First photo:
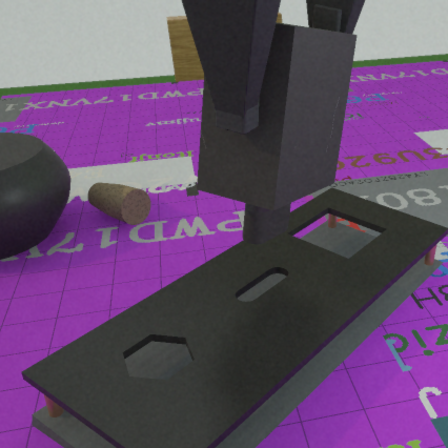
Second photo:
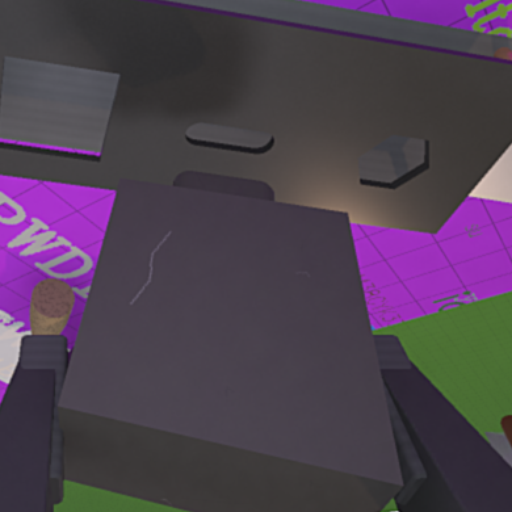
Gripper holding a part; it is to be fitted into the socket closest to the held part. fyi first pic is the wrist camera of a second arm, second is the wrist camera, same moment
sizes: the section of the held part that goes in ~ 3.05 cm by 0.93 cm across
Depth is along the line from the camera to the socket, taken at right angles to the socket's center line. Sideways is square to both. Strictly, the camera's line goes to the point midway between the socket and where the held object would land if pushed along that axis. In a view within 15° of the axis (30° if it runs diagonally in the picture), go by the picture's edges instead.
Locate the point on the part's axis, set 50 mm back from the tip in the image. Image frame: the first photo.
x=279, y=115

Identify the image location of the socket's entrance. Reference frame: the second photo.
x=230, y=138

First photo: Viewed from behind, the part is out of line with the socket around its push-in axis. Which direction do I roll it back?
Clockwise

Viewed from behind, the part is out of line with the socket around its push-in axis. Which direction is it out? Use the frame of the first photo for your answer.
Counterclockwise

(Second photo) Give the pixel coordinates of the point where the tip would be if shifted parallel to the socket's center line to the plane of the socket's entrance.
x=211, y=143

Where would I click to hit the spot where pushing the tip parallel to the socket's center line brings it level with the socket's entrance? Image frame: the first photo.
x=265, y=275

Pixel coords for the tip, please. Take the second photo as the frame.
x=223, y=186

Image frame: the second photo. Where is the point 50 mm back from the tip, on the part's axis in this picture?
x=216, y=328

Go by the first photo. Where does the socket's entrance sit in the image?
x=262, y=283

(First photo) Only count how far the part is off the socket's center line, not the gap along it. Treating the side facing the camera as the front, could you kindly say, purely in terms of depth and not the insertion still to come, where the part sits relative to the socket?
Behind it

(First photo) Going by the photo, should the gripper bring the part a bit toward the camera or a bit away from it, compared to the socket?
A bit toward the camera, 6 mm.

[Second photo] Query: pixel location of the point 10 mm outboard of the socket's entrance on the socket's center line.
x=235, y=158

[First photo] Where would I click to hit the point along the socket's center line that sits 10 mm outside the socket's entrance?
x=262, y=264

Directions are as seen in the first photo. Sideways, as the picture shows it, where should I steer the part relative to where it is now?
Further left

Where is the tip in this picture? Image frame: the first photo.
x=265, y=234

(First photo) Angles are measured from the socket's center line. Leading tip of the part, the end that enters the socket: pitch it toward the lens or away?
Away

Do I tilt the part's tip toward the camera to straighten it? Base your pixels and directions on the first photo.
No.

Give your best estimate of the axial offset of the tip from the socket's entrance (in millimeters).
21 mm

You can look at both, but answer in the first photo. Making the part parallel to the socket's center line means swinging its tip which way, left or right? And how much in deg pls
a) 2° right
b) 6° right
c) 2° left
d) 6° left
b

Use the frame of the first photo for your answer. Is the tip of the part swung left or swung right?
It's swung left.
